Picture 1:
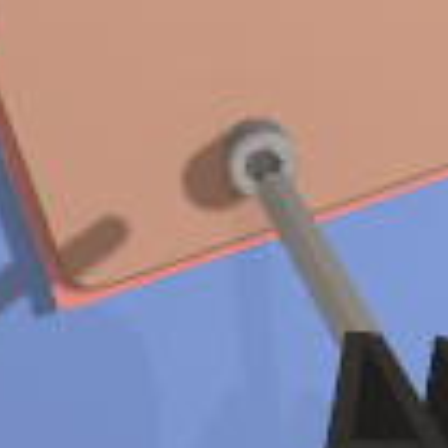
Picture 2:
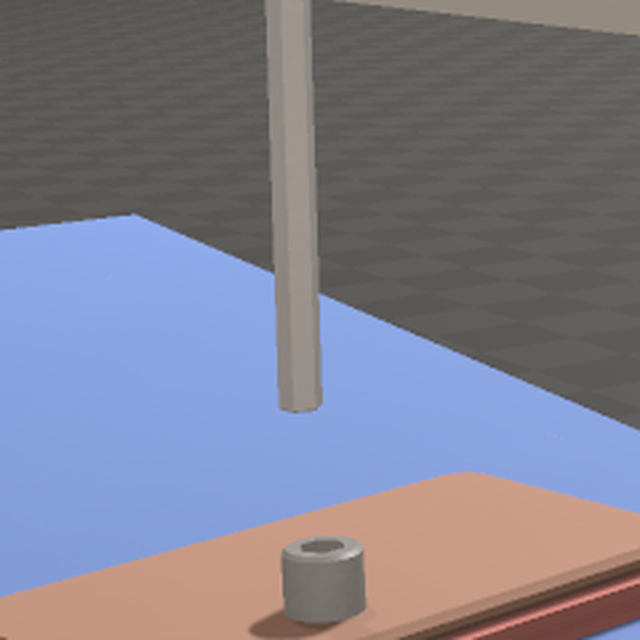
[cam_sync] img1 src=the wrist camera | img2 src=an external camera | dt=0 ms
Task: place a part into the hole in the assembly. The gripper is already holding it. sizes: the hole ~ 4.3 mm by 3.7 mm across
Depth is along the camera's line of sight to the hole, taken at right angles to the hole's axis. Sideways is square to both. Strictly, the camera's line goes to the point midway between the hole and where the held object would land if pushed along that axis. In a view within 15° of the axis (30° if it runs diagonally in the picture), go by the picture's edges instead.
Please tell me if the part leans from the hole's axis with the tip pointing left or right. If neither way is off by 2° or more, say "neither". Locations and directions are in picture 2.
neither

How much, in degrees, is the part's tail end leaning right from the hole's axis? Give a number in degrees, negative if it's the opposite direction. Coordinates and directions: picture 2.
1.3

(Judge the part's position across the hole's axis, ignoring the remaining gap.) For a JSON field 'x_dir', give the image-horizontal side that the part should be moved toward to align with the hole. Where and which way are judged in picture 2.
right

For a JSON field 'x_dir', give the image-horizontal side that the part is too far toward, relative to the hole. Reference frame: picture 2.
left

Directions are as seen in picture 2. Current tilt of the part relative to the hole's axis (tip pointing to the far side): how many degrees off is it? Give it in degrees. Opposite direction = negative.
-0.9

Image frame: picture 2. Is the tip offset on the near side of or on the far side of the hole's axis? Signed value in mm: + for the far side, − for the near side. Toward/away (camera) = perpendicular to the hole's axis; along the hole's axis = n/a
1

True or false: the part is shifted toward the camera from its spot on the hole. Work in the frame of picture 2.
False

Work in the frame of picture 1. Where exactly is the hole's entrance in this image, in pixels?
[263, 167]

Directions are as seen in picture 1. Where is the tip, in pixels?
[274, 189]

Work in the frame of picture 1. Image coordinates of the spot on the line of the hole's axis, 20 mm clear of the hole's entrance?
[293, 231]

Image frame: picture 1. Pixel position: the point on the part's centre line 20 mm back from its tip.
[312, 257]

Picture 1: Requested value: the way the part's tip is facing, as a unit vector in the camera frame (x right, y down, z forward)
[0.00, -0.27, 0.96]

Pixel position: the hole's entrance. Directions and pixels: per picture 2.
[321, 546]

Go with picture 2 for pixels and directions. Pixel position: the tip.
[300, 408]

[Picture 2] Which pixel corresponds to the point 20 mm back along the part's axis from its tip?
[293, 183]

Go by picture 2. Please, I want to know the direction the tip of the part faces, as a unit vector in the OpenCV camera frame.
[0.02, 1.00, 0.09]

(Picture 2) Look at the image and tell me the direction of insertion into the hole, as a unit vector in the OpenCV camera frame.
[0.04, 0.99, 0.11]

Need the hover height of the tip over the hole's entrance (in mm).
12

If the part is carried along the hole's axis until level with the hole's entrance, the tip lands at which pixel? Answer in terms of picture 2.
[308, 542]

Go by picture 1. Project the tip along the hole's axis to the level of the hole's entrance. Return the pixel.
[256, 152]
